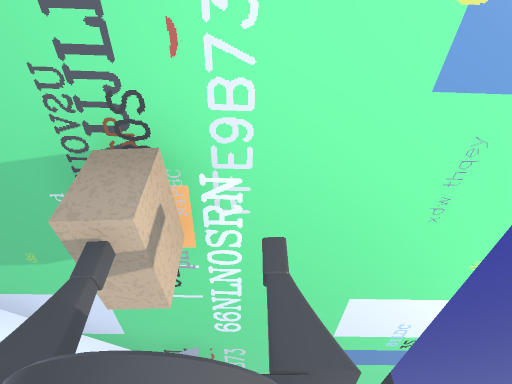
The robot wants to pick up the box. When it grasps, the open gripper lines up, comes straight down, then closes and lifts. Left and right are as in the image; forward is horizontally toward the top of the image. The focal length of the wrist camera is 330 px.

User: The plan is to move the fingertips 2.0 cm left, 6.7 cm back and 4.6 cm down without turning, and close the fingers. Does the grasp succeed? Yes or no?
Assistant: No

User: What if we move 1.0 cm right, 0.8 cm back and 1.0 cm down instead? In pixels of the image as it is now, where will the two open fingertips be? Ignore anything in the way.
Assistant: (148, 241) and (283, 237)

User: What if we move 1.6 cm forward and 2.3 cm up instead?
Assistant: (77, 272) and (263, 268)

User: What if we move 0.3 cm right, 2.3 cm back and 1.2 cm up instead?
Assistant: (127, 301) and (269, 298)
